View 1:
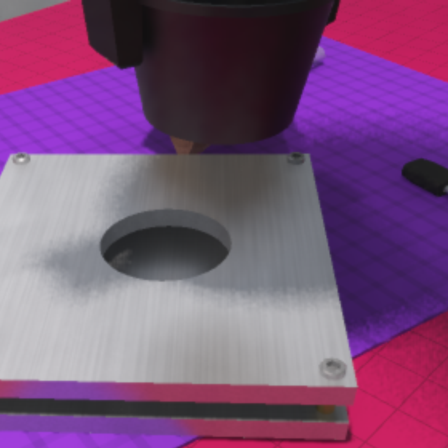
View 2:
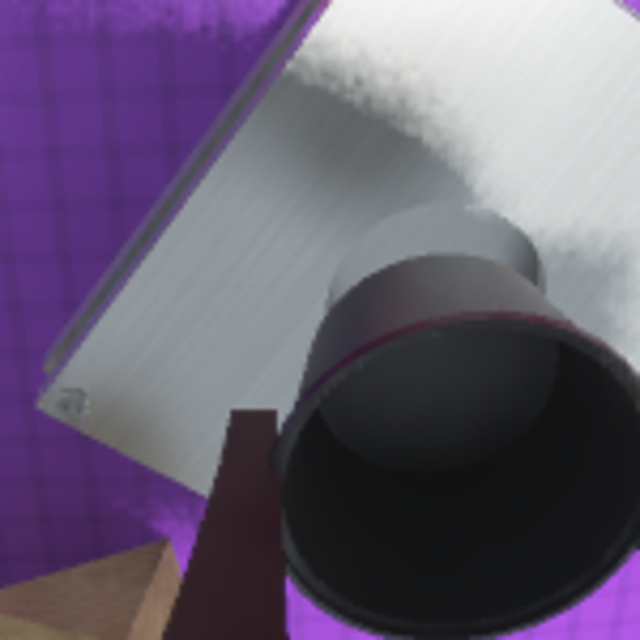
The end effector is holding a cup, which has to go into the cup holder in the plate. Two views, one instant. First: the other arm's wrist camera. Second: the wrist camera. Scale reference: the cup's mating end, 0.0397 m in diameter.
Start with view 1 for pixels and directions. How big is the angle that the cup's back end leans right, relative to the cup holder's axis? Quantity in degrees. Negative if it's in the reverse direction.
+2

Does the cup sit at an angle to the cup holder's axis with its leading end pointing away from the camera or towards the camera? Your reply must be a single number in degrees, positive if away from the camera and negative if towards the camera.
+1

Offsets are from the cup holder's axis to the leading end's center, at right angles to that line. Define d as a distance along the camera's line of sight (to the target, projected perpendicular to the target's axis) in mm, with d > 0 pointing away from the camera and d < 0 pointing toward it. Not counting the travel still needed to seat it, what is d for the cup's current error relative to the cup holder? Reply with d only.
-8

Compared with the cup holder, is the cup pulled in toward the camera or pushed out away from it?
Pulled in
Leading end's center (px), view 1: (218, 109)
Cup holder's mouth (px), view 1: (165, 242)
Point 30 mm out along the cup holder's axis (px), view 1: (162, 152)
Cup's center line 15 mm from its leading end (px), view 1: (222, 50)
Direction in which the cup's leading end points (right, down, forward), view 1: [0.00, 0.70, 0.71]
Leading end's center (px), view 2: (436, 369)
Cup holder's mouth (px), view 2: (437, 302)
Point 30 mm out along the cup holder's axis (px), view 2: (465, 391)
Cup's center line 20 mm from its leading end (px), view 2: (456, 442)
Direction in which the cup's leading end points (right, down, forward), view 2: [0.01, -0.29, 0.96]
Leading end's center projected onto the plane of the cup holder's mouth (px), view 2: (397, 232)
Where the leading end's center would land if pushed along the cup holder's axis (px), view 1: (214, 256)
